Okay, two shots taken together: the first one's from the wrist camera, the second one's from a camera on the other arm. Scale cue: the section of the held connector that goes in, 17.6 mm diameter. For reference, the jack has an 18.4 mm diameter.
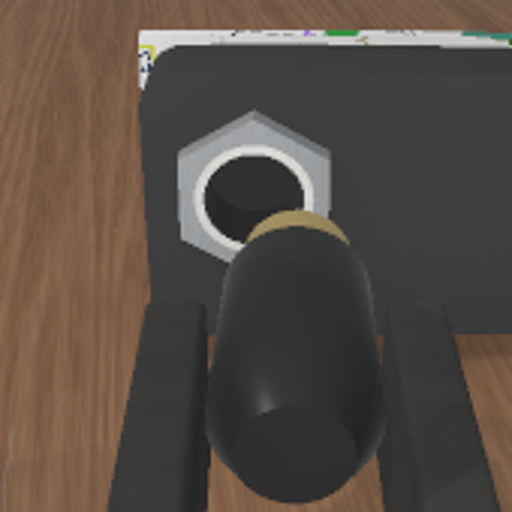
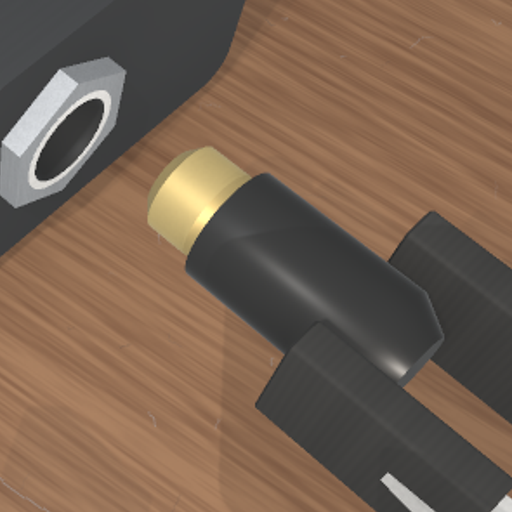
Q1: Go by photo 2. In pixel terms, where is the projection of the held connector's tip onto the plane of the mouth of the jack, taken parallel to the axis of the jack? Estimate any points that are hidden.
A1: (97, 119)
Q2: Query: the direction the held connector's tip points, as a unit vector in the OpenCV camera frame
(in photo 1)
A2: [0.03, -0.39, 0.92]
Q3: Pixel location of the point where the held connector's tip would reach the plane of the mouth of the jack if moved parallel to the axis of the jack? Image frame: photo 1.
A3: (294, 202)
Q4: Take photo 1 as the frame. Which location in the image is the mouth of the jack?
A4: (254, 200)
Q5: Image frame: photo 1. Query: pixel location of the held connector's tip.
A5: (297, 252)
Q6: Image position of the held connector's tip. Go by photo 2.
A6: (171, 179)
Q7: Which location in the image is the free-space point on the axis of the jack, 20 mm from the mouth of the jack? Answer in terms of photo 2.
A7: (150, 206)
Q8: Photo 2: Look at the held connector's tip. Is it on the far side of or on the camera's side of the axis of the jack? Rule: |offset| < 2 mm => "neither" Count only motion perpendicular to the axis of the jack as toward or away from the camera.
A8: Far side
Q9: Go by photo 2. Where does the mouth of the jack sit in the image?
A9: (69, 140)
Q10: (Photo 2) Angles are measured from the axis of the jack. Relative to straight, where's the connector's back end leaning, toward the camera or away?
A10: It's leaning toward the camera.
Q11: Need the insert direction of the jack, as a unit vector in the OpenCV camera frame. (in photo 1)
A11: [0.00, -0.45, 0.89]
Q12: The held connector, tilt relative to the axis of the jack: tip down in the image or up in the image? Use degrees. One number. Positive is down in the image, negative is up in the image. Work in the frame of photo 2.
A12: 0
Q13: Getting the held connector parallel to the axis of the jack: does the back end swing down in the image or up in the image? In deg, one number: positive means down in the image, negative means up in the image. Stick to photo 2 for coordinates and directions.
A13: 0
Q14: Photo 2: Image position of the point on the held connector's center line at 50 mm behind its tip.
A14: (391, 354)
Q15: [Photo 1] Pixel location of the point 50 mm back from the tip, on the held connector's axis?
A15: (294, 434)
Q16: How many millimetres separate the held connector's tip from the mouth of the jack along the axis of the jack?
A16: 18.5 mm
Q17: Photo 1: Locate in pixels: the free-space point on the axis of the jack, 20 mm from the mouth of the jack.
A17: (252, 255)
